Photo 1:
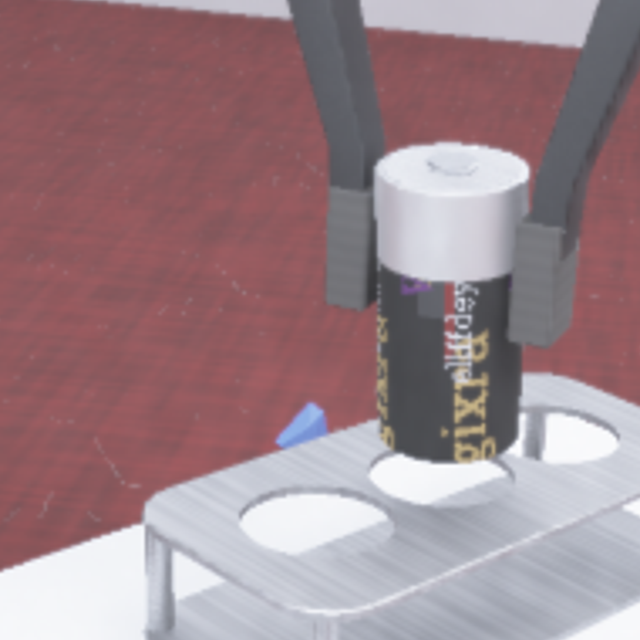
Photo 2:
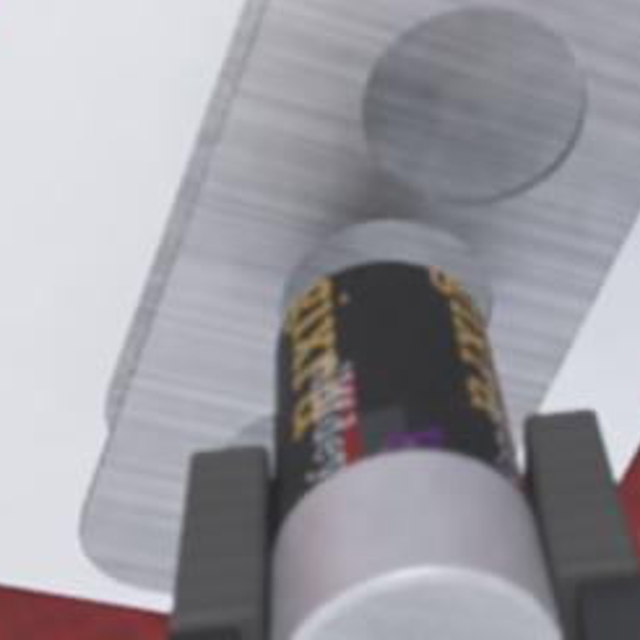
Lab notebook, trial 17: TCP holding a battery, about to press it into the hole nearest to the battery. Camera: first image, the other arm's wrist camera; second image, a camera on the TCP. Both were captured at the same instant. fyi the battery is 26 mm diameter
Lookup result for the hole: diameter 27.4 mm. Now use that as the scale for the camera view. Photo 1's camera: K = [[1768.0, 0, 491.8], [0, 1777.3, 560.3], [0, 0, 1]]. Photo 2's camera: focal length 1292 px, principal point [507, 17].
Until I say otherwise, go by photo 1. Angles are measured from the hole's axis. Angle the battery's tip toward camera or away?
toward
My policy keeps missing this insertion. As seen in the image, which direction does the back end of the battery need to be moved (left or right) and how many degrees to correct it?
Right, 3 degrees
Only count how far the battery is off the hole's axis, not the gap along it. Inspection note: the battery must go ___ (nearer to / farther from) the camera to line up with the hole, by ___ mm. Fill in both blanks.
Farther from, 1.0 mm
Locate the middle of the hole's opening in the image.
[442, 473]
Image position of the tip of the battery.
[449, 432]
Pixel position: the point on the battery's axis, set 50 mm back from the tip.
[452, 167]
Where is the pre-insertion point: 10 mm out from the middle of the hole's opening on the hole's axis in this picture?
[445, 424]
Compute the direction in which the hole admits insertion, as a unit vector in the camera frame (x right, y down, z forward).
[-0.08, 0.88, 0.47]
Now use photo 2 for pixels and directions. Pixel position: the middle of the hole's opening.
[387, 309]
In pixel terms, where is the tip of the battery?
[382, 350]
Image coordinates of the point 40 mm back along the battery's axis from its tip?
[411, 601]
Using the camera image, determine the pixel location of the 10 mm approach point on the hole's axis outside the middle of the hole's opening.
[391, 360]
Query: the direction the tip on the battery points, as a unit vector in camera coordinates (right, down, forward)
[-0.16, -0.35, 0.92]
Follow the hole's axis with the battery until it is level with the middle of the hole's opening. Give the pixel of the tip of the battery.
[379, 306]
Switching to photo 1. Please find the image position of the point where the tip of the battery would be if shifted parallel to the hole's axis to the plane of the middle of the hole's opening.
[445, 476]
